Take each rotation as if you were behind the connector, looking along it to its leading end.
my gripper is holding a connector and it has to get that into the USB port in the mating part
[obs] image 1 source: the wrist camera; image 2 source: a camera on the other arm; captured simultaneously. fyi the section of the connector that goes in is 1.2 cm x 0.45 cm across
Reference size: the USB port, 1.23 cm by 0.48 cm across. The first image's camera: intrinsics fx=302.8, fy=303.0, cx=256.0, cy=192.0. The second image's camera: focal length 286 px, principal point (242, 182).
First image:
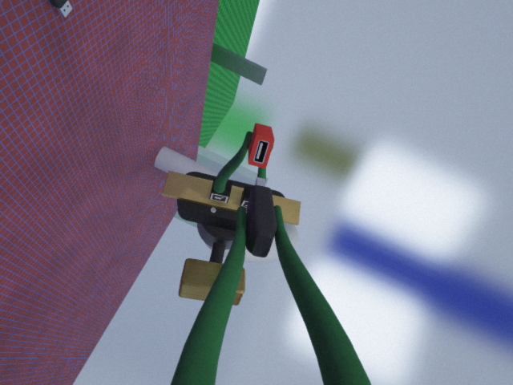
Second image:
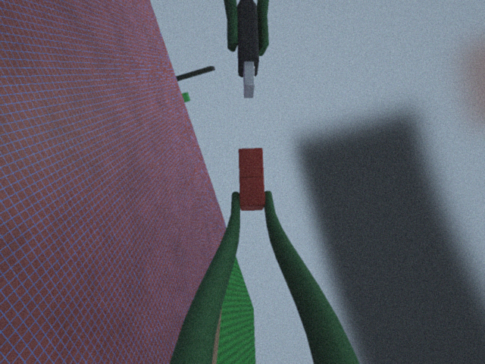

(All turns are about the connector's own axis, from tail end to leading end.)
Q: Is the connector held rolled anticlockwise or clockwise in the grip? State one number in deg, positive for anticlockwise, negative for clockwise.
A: -14
